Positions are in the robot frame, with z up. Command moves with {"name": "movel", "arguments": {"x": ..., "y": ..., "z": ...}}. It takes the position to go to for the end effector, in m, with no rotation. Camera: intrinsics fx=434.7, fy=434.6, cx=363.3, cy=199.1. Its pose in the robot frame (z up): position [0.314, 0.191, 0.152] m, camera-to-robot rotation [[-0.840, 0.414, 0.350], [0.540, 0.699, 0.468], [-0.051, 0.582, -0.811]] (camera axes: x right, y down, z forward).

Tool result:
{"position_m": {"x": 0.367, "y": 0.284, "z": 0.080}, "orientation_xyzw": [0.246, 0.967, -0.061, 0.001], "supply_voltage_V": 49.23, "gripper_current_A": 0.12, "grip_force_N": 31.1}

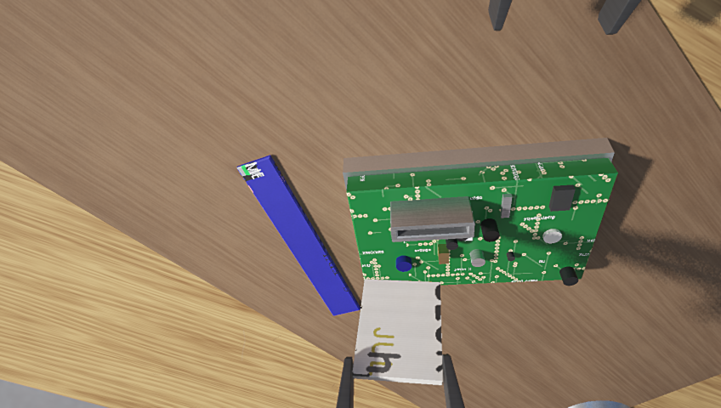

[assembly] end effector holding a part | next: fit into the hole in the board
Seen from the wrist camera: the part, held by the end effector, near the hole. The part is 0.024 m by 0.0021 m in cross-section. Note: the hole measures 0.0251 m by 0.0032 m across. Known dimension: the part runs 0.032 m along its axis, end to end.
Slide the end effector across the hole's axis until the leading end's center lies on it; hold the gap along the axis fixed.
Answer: {"name": "movel", "arguments": {"x": 0.358, "y": 0.292, "z": 0.080}}
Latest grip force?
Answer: 31.1 N
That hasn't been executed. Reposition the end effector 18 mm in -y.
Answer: {"name": "movel", "arguments": {"x": 0.367, "y": 0.266, "z": 0.080}}
